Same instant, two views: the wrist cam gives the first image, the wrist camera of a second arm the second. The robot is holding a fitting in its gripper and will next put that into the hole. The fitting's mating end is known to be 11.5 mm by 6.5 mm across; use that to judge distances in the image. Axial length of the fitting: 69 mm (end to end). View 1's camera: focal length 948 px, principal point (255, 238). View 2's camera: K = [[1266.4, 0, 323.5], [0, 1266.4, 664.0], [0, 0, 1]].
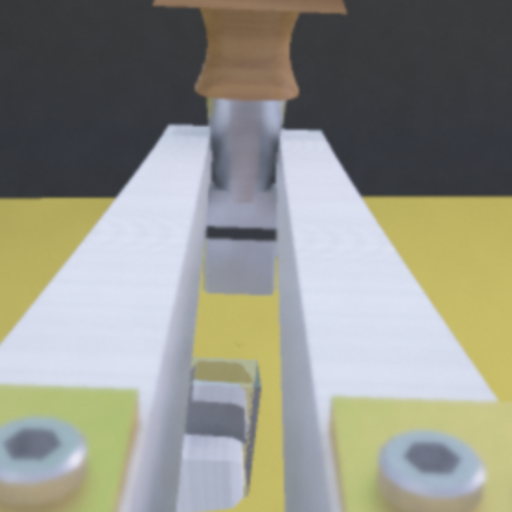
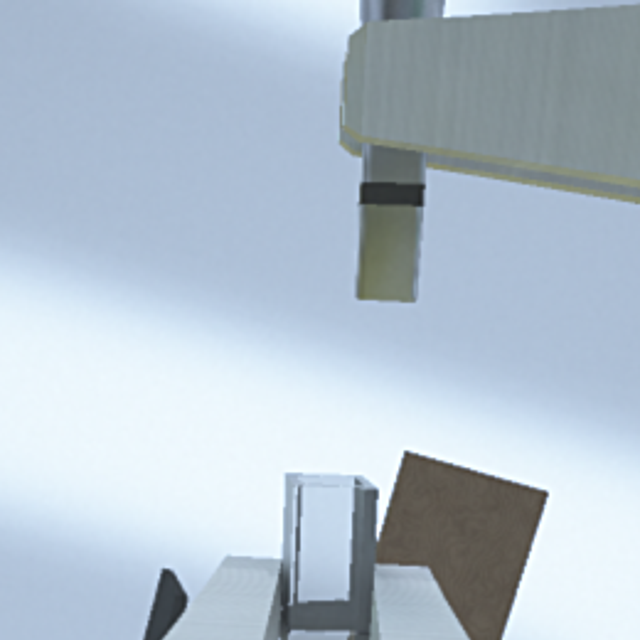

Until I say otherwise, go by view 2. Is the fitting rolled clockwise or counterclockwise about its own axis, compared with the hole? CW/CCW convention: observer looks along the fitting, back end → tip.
clockwise
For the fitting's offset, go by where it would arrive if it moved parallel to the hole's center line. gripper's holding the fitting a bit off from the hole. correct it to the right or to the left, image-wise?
to the left
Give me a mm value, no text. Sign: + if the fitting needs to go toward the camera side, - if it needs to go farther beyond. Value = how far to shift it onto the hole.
2
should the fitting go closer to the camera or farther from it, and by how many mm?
closer to the camera, 2 mm
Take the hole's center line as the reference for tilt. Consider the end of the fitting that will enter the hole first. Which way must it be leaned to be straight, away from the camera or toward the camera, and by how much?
Toward the camera, 3°
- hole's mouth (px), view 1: (219, 371)
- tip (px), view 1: (239, 285)
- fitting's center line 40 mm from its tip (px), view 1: (248, 41)
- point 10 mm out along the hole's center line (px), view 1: (224, 322)
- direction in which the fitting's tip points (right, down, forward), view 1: [-0.04, 0.91, 0.40]
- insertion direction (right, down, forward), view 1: [-0.10, 0.91, 0.40]
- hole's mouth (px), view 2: (329, 480)
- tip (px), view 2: (384, 300)
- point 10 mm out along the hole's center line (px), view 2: (333, 389)
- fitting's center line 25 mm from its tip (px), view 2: (399, 51)
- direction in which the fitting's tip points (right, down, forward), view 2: [-0.05, 0.95, 0.30]
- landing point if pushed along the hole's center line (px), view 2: (374, 480)
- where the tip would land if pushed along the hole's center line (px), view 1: (228, 388)
